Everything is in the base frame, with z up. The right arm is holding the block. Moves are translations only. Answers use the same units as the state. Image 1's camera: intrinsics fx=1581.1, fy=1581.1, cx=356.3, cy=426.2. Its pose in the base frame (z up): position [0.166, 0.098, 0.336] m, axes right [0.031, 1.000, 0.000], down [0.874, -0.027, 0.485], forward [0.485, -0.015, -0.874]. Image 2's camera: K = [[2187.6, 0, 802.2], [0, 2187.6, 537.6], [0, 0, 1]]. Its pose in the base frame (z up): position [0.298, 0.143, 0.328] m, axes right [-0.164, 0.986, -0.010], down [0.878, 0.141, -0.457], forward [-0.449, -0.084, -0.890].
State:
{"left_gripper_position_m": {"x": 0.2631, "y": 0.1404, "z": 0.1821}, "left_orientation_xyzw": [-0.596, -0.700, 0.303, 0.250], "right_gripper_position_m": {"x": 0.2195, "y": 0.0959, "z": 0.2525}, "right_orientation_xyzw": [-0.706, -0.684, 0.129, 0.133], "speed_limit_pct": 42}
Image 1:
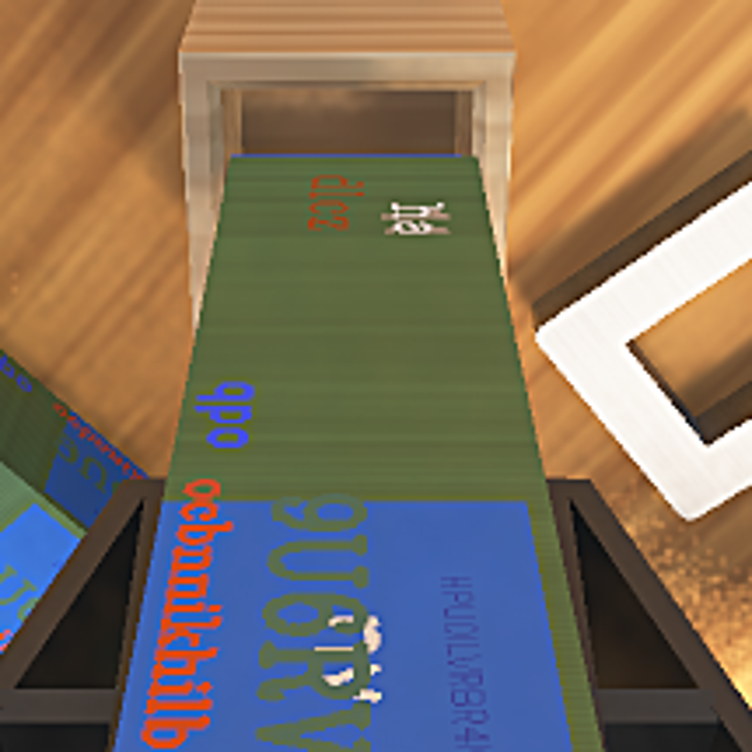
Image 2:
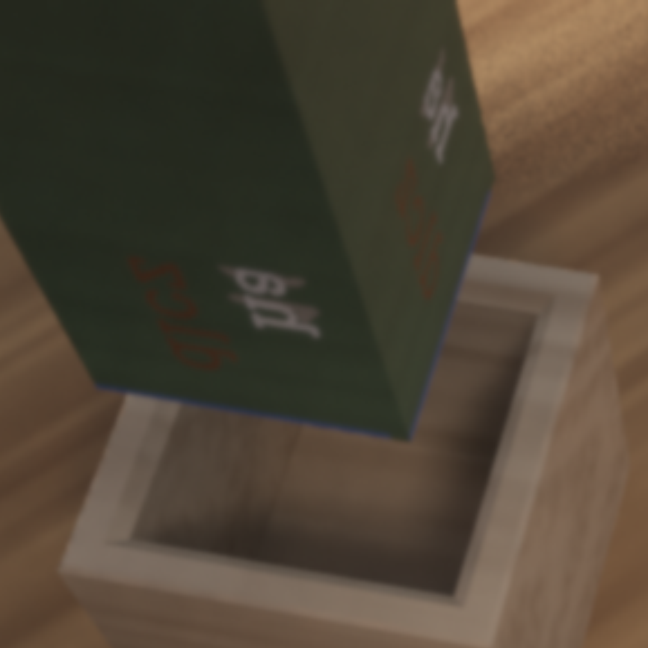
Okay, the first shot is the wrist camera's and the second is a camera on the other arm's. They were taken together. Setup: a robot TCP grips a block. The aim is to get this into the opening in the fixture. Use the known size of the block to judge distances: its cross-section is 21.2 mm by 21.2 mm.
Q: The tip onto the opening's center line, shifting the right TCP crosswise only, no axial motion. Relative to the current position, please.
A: {"x": 0.0010, "y": -0.0007, "z": 0.0000}

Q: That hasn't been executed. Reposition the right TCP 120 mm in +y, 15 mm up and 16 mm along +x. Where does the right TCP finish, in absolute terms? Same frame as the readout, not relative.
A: {"x": 0.2355, "y": 0.2159, "z": 0.2675}
